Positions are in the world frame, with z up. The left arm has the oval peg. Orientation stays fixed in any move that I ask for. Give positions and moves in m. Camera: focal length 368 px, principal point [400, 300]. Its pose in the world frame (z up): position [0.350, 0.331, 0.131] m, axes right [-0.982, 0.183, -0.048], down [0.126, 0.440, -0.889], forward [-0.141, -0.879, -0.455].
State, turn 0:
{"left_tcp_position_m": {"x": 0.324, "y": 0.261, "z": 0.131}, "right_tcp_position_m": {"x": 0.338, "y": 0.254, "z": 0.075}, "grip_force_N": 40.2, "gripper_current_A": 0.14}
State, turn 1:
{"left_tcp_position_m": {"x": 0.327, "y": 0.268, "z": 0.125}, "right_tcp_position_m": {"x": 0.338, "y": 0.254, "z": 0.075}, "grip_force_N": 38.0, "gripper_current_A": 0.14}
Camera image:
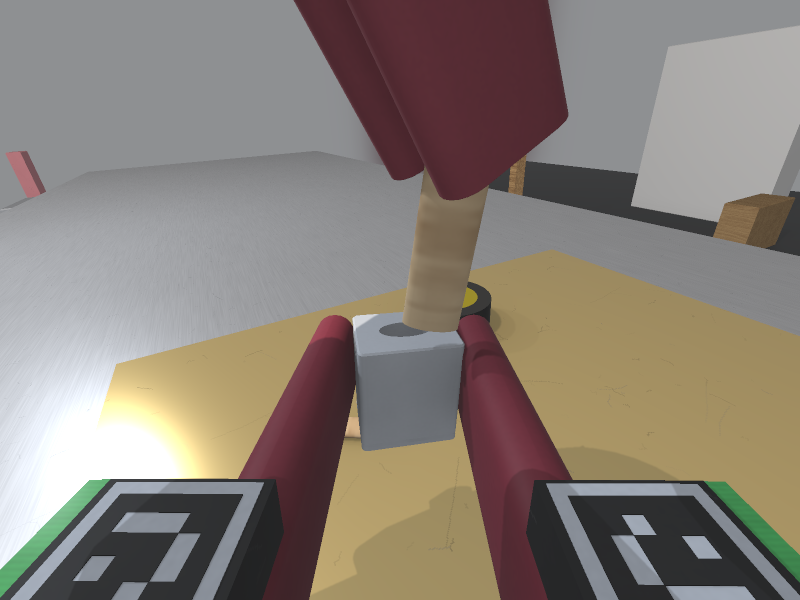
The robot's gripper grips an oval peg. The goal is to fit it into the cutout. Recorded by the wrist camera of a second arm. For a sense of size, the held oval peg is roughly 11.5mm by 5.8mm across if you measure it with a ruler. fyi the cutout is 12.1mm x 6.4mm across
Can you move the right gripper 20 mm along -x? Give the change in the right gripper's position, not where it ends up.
{"x": -0.020, "y": 0.000, "z": 0.000}
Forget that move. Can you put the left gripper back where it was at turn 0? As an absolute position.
{"x": 0.324, "y": 0.261, "z": 0.131}
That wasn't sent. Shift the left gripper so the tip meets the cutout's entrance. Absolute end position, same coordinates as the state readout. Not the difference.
{"x": 0.331, "y": 0.260, "z": 0.120}
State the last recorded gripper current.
0.14 A
